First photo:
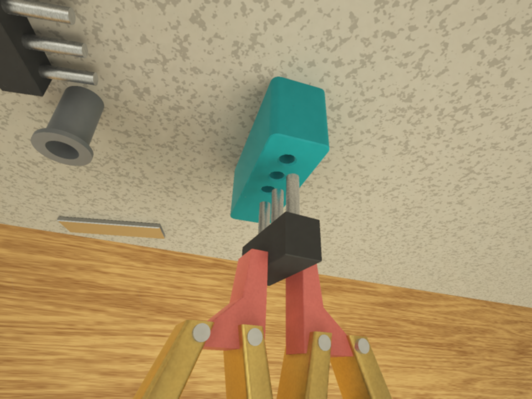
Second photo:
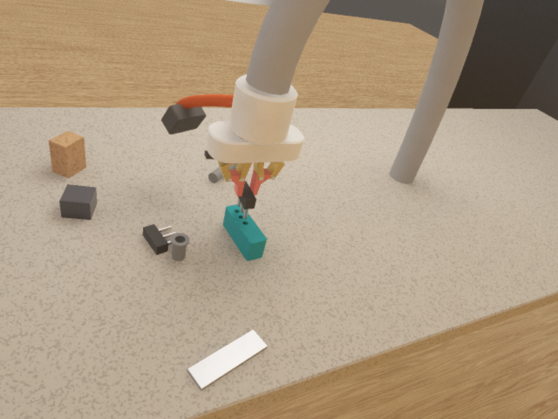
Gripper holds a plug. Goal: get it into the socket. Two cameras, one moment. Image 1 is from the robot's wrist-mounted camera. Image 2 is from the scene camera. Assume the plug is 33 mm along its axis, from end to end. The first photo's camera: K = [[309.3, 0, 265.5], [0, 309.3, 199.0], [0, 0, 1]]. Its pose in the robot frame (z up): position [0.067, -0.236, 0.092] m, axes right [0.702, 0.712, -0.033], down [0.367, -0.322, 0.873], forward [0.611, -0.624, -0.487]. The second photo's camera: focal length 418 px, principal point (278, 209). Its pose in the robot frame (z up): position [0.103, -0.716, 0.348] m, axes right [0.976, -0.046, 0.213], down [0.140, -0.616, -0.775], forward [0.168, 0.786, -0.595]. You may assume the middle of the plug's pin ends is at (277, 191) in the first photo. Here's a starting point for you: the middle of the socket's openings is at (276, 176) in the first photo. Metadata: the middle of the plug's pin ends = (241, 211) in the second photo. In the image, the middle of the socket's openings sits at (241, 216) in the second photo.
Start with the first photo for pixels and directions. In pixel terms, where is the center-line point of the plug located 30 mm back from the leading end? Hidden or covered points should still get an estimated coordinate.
(276, 264)

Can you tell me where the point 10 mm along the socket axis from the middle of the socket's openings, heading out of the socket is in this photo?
(276, 197)

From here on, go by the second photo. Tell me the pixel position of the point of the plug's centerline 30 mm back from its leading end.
(245, 192)

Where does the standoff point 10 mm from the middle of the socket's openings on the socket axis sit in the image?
(242, 210)

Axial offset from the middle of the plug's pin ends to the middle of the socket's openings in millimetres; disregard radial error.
7.7 mm

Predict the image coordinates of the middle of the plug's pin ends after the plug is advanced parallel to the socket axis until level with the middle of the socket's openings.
(240, 216)

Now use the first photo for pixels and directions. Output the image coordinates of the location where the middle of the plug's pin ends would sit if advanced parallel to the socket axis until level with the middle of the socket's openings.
(277, 175)

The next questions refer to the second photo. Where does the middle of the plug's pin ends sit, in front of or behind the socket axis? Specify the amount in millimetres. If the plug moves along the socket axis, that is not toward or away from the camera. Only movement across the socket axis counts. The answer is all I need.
behind, 0.9 mm

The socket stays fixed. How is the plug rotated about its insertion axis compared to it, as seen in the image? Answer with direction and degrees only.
clockwise 7.9 degrees
